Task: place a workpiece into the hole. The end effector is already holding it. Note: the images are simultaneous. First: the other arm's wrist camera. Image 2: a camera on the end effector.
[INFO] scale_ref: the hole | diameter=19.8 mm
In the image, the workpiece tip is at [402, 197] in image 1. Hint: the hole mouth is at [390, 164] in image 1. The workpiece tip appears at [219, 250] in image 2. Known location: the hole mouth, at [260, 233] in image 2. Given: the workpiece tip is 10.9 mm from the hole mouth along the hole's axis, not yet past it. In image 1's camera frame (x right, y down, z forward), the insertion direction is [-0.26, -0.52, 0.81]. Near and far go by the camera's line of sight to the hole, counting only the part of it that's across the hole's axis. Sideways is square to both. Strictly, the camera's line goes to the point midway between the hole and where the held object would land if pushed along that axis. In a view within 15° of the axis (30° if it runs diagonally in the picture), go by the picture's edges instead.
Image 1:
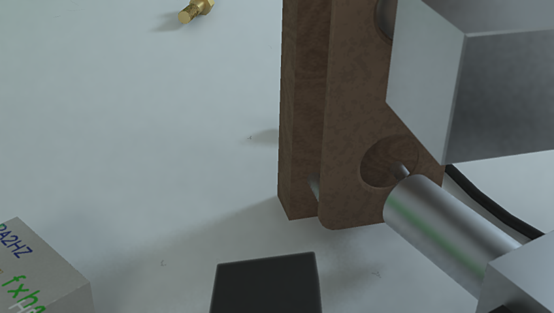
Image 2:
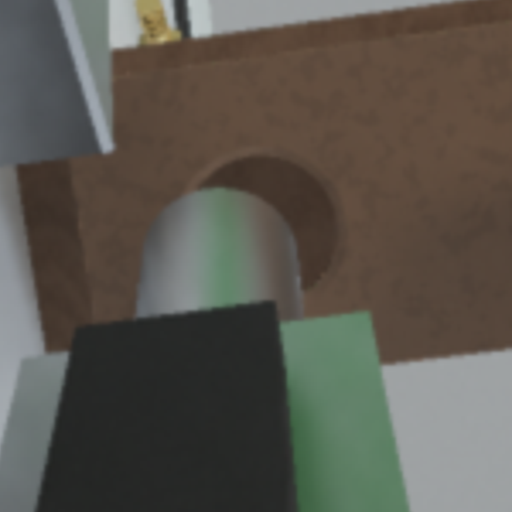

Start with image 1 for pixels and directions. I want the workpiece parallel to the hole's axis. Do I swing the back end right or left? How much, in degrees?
14 degrees left

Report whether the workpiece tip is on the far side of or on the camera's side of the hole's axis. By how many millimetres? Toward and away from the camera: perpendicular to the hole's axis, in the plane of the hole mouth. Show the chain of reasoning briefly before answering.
Leading end at [402, 197], hole at [390, 164]
Gap along the axis ≈ 10.9 mm
Pushed straight in, it lands at [388, 178]
Its miss has a component of 9.1 px away from the camera
Scale that way ≈ 2.4 px/mm
Offset = 9.1 / 2.4 = 3.8 mm
So: 3.8 mm to the far side

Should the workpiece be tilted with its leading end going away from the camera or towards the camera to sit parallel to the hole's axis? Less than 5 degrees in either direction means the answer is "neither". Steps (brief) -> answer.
If it were straight, the workpiece would be seen about 44° from end-on
It's seen about 55° from end-on
Its back end leans 55 - 44 = 11° away from the camera, so its leading end points towards the camera
So: Away
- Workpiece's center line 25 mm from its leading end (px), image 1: [462, 243]
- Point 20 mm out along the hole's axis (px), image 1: [418, 201]
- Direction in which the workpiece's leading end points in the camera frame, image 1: [-0.53, -0.47, 0.71]
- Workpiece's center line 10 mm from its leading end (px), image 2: [219, 291]
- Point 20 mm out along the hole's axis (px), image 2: [259, 262]
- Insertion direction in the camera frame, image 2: [0.04, -0.15, 0.99]
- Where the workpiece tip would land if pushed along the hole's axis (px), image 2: [222, 235]

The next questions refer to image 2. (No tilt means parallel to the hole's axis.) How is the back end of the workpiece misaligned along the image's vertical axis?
Tilted down
